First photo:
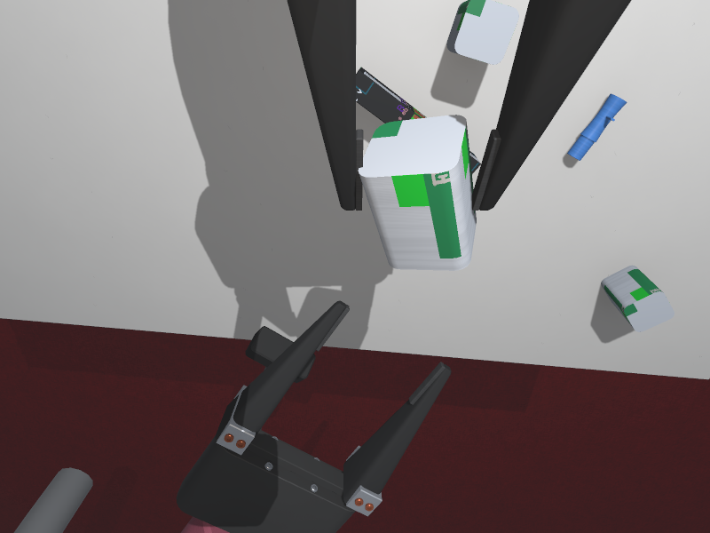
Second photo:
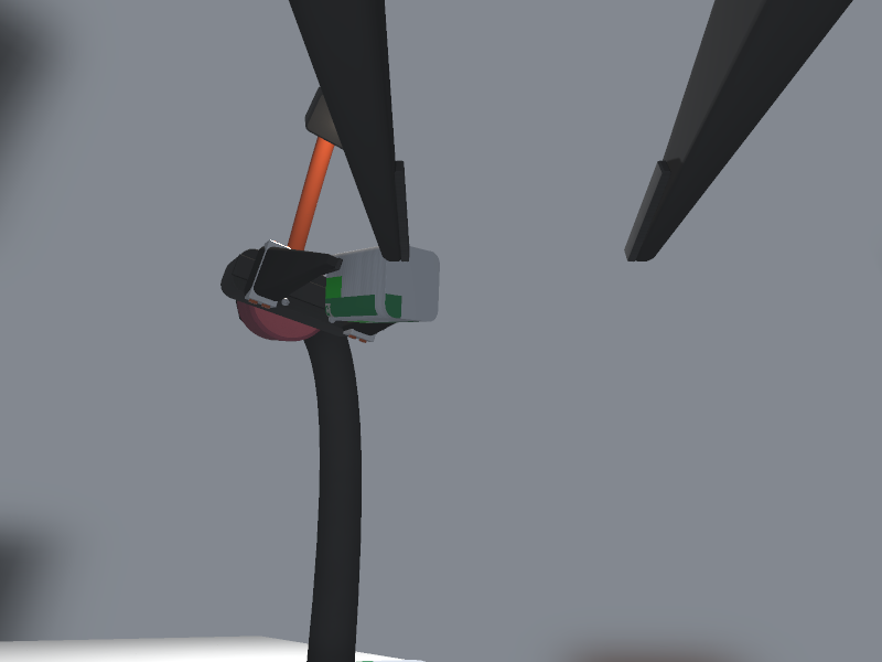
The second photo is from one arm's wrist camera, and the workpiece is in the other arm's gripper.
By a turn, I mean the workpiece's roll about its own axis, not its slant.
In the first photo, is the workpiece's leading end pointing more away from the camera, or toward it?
Away
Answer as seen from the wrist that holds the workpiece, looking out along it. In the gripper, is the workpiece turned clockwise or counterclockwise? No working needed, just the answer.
Clockwise
